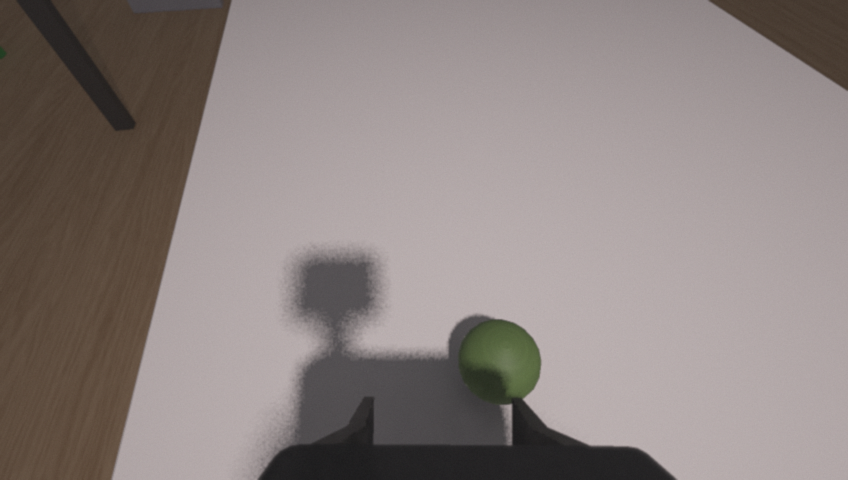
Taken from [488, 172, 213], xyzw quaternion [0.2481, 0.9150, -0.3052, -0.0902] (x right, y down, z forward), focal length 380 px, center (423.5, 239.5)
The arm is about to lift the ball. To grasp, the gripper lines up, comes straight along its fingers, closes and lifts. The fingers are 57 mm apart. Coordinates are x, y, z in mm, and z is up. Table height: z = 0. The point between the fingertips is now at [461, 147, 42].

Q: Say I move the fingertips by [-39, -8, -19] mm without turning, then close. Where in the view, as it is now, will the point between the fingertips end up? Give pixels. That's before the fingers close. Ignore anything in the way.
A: [499, 372]

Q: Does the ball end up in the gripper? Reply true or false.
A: true

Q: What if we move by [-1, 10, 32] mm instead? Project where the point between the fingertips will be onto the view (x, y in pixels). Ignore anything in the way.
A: [466, 426]

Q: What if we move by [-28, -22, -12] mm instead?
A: [464, 353]

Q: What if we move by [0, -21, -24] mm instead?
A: [417, 392]
